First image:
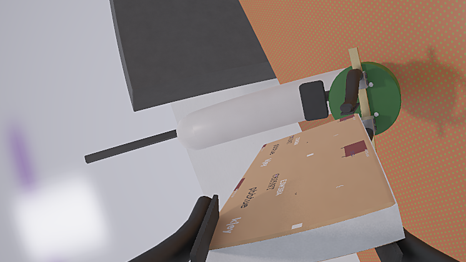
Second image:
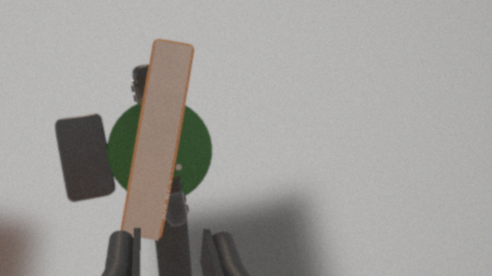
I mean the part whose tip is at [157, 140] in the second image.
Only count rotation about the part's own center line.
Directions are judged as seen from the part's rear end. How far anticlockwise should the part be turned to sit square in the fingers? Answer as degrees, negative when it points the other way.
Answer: -24

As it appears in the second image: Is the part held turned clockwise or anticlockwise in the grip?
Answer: Clockwise

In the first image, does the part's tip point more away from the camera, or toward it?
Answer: Away
